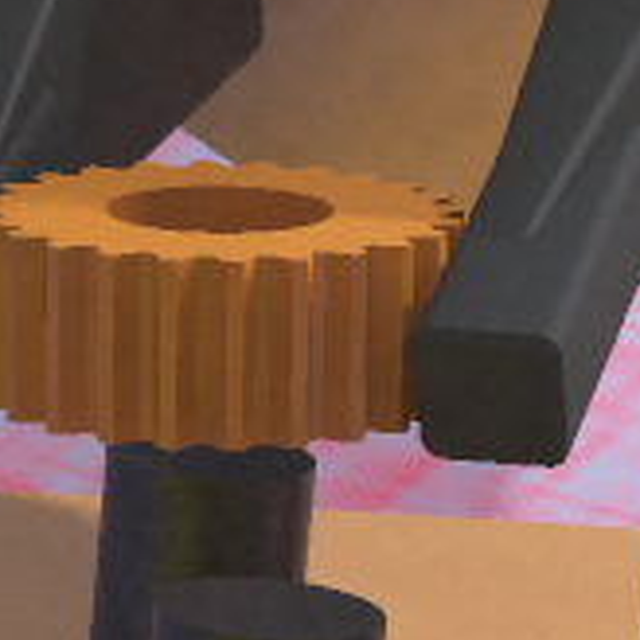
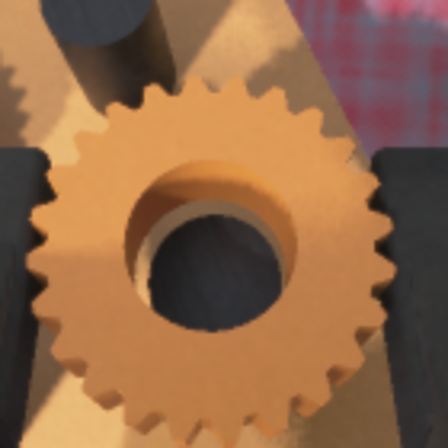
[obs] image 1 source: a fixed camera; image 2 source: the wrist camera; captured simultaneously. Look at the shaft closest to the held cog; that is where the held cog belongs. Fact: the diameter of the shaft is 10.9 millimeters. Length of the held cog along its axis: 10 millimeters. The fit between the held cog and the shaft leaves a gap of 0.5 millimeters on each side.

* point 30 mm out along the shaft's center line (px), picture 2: [170, 170]
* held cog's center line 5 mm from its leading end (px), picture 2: [210, 258]

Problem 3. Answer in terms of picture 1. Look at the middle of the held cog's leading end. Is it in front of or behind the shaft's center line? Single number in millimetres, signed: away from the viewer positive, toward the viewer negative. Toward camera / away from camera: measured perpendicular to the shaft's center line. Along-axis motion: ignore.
0.0
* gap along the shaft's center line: 3.3 mm
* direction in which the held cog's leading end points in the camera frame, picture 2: [0.01, 0.46, 0.89]
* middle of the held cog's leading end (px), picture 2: [211, 273]
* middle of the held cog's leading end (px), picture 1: [217, 391]
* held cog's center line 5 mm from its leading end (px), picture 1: [218, 296]

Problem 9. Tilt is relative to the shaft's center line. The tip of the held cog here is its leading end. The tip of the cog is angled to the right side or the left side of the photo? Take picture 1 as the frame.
It is angled to the right side.

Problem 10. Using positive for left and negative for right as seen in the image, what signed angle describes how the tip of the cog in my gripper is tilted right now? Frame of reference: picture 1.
-4.4°
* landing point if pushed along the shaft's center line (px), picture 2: [214, 281]

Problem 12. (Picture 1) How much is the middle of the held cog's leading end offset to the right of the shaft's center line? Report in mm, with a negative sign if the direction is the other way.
0.0
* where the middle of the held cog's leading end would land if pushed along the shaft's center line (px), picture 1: [211, 453]
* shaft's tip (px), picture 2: [214, 280]
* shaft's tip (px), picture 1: [211, 453]
